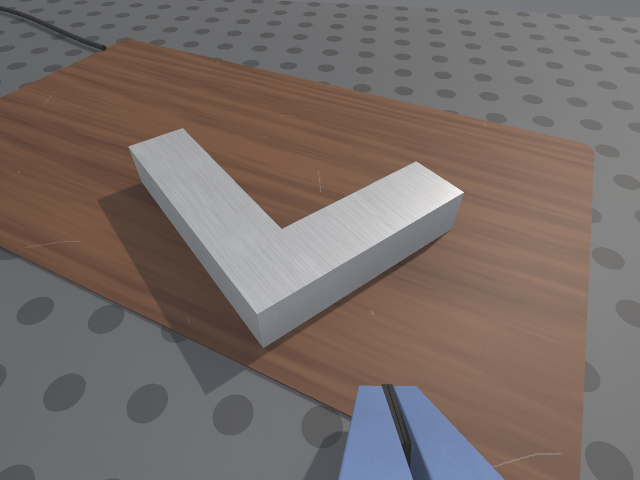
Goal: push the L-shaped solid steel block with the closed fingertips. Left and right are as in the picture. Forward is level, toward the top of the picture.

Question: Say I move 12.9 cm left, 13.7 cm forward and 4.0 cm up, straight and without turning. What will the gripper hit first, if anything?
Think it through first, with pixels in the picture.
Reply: Path of the gripper's tip: [386, 396] to [102, 85]
Height above the table: 0.9 cm to 4.9 cm
After 3.9 cm, a finger hits the L-shaped solid steel block at [282, 301].
Answer: The L-shaped solid steel block
